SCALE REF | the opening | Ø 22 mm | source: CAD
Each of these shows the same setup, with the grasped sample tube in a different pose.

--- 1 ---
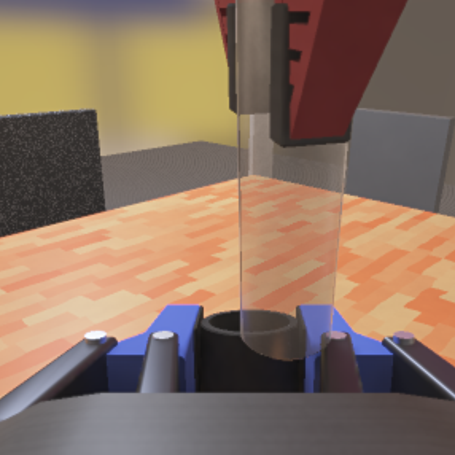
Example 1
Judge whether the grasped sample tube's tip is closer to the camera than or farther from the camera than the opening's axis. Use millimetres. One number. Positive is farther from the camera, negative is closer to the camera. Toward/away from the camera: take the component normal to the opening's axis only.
-25.5
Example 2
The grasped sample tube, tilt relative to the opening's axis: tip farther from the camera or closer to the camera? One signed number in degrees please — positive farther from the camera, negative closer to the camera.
+19

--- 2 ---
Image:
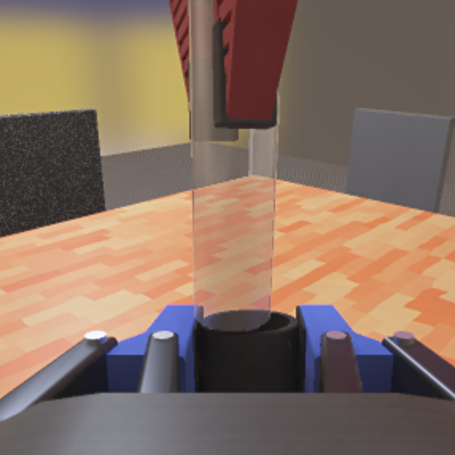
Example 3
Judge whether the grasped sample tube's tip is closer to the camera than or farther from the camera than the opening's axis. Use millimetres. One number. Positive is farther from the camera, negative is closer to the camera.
-6.0
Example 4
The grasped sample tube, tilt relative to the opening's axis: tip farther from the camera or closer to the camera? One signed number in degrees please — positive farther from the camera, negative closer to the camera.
+11

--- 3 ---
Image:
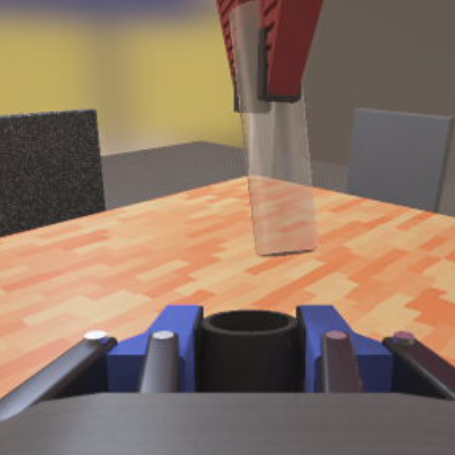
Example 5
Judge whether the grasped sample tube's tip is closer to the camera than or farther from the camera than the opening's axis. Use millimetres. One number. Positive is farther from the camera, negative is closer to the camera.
+25.6
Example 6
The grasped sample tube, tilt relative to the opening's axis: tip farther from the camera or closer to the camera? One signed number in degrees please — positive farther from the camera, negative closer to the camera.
-3
